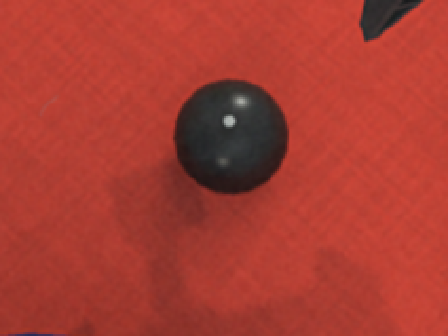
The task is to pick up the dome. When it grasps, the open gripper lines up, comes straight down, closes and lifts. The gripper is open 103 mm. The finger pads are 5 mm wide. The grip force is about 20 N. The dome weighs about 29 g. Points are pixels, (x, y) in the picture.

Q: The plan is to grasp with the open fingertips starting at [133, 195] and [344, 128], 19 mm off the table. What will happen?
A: It slips out of the fingers as they lift.
